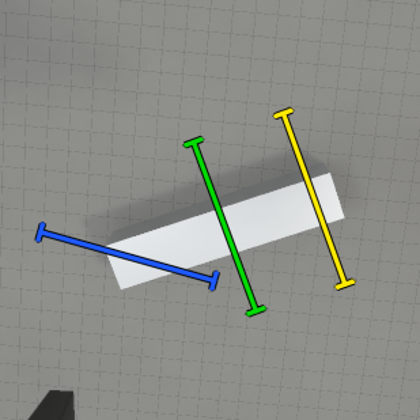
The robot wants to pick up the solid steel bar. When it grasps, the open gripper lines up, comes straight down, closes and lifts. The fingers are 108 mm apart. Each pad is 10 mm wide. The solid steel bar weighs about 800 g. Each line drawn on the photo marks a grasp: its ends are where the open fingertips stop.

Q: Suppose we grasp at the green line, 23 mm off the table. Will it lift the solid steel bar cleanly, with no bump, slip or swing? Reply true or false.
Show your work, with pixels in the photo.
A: Open fingertips: (193, 142) and (256, 310)
Way in: clear.
The fingers overlap it by 5 mm from their tips.
Width at the pads: 27 mm
Once gripped, the pads press on it head-on.
Weight: about 800 g
Center of mass: (224, 224), 2 mm horizontally from the middle of where it's gripped
The pads can hold that.
Answer: true
